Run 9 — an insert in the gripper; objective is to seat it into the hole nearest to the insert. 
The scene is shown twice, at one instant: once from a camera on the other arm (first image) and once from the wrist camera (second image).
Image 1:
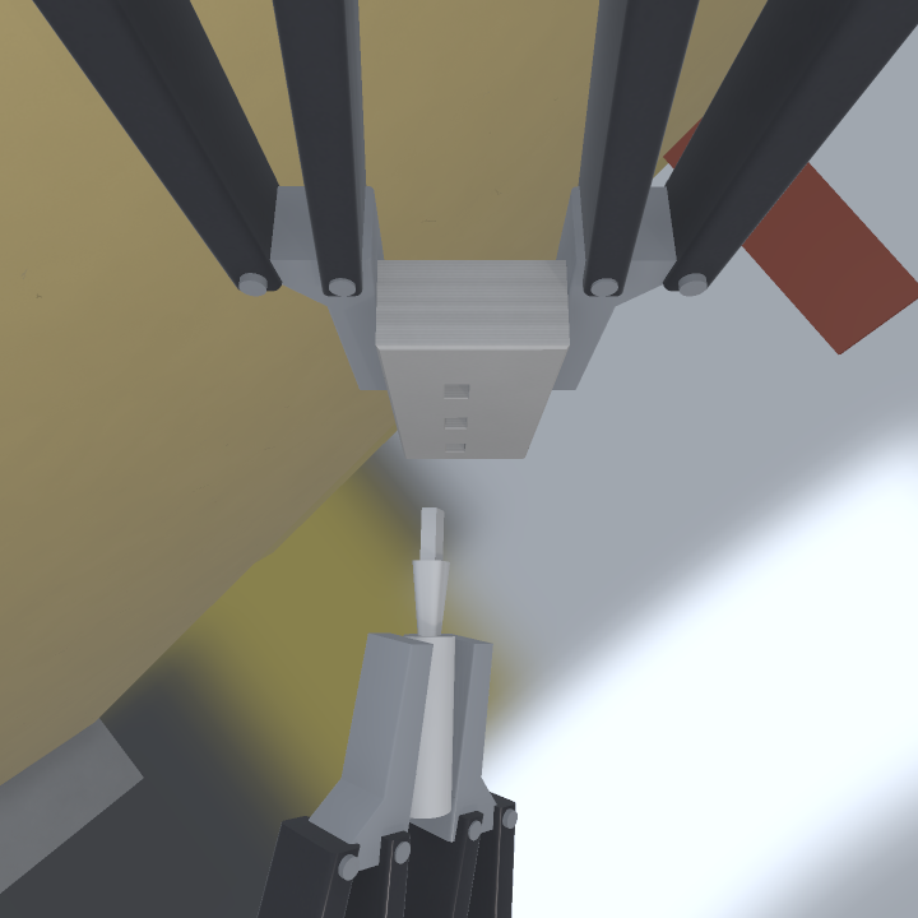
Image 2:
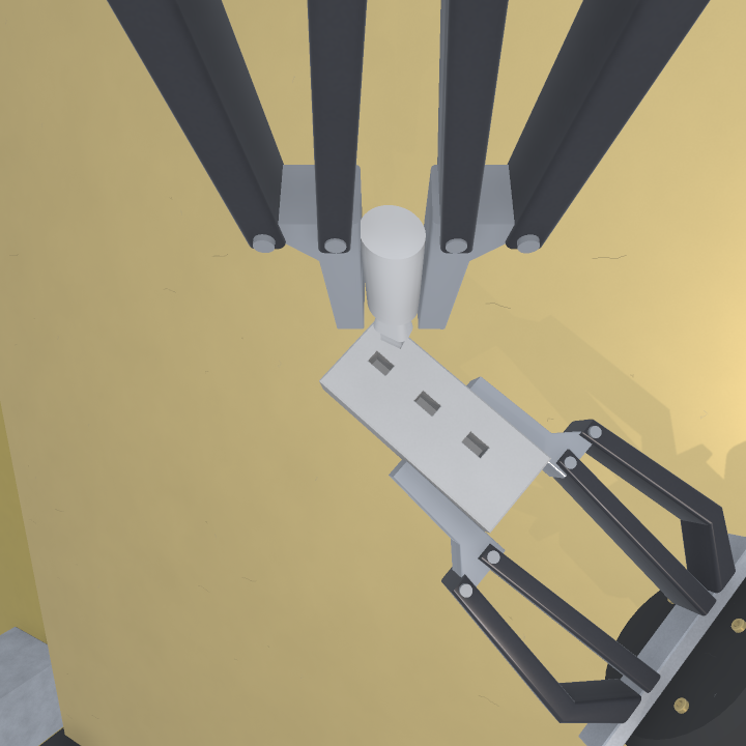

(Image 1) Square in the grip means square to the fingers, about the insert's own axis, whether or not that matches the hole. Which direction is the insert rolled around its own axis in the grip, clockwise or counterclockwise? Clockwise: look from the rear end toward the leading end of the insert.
clockwise
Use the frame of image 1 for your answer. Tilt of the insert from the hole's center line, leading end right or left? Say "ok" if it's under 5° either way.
ok
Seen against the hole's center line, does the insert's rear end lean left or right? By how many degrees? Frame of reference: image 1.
1° left
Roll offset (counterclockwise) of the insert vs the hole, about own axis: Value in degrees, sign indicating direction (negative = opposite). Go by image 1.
+14
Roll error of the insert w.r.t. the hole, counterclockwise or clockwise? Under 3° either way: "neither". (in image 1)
counterclockwise
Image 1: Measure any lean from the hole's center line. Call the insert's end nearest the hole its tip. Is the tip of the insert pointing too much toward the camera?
Yes
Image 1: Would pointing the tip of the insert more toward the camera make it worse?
Yes
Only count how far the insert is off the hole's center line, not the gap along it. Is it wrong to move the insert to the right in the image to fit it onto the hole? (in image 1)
No
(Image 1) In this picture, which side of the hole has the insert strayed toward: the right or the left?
It has strayed toward the left.
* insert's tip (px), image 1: (433, 509)
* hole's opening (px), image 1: (455, 447)
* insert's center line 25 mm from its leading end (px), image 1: (430, 607)
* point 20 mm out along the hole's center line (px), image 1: (455, 522)
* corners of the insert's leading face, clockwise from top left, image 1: (421, 507), (436, 507), (444, 510), (429, 510)
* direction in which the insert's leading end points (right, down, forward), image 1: [0.02, -0.98, 0.18]
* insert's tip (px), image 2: (393, 339)
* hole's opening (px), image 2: (381, 363)
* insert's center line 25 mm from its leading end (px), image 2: (393, 312)
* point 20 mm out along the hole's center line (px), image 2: (381, 349)
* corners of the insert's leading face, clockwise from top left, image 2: (386, 330), (405, 339), (400, 349), (380, 340)
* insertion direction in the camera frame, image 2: [0.01, 0.21, 0.98]
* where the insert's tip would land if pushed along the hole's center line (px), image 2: (392, 351)
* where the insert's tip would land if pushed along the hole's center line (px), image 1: (433, 447)
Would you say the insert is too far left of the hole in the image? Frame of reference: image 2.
No
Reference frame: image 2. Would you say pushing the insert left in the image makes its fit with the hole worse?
No
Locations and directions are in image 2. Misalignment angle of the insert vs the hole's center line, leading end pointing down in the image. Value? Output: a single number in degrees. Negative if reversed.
+4
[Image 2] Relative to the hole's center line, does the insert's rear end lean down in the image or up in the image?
up
